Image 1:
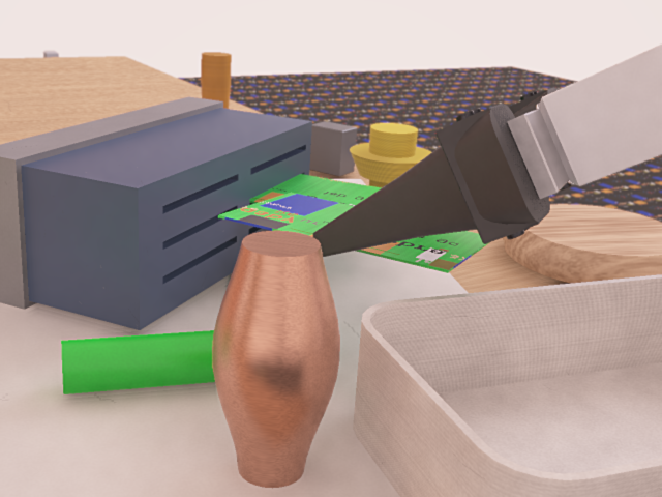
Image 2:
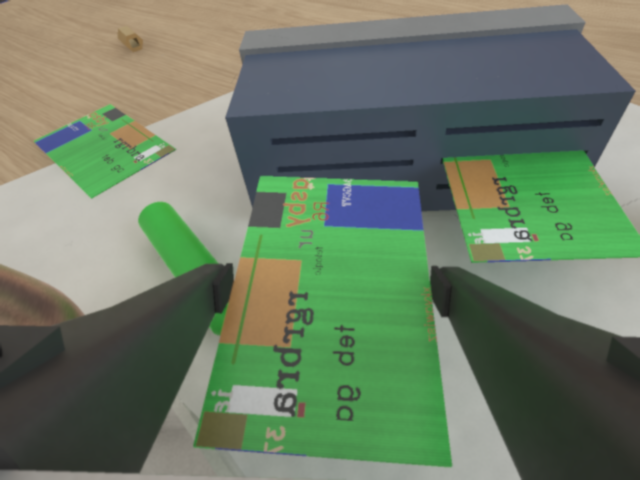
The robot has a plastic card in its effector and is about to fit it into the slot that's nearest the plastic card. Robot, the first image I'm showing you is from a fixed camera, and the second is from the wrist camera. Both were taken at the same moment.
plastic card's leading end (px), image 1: (256, 203)
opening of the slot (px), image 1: (203, 192)
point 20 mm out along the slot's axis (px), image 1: (248, 201)
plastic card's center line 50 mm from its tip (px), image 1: (377, 231)
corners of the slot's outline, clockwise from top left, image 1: (162, 206), (238, 173), (238, 180), (162, 214)
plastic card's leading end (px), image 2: (338, 179)
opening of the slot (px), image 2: (342, 137)
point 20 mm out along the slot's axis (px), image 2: (343, 171)
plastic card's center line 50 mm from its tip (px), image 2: (329, 306)
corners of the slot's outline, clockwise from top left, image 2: (270, 138), (416, 130), (416, 136), (271, 145)
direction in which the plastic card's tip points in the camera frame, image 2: [0.07, -0.77, 0.64]
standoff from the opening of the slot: 24.7 mm
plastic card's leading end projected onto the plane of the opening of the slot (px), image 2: (338, 137)
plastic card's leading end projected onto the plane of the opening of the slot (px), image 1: (200, 193)
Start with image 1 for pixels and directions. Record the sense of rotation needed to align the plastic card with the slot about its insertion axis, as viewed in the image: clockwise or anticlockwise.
anticlockwise
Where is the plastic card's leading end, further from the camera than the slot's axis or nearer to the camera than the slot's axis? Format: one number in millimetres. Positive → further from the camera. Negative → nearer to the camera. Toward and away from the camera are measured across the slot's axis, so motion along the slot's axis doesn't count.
-1.7
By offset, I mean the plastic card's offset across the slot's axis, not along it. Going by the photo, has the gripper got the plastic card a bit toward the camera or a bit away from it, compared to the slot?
A bit toward the camera, 1.7 mm.
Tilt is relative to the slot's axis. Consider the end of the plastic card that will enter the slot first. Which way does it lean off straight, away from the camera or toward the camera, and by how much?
Away from the camera, 2.2°
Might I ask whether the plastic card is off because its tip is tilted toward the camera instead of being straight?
No
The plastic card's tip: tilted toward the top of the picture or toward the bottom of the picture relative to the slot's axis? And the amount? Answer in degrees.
up, 1.8°
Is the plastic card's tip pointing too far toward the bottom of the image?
No
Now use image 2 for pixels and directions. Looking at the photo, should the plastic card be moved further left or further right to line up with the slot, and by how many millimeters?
Further right, 1.7 mm
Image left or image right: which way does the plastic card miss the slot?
Image left
